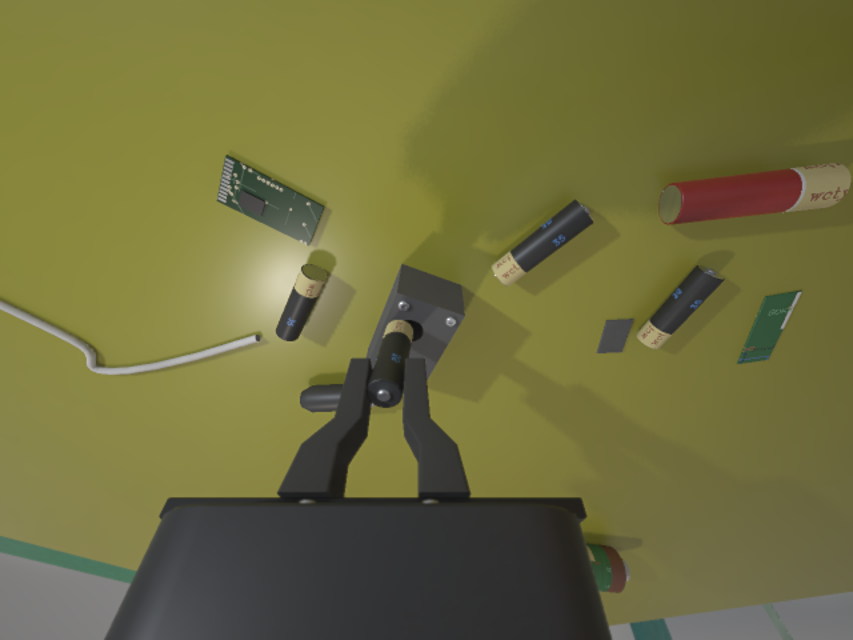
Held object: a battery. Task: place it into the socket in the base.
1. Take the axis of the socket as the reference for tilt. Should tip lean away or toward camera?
toward
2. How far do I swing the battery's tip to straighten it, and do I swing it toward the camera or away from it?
10°, toward the camera
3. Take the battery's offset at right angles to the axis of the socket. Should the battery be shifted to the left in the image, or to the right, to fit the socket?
It should be shifted to the right.
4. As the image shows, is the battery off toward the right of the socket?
No
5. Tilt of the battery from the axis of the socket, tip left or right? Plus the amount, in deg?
3 deg right
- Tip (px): (399, 331)
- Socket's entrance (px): (409, 331)
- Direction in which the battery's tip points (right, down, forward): [0.05, -0.47, 0.88]
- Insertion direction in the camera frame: [0.02, -0.61, 0.79]
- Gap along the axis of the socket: 1 mm
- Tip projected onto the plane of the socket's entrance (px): (399, 329)
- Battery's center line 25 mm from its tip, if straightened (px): (394, 366)
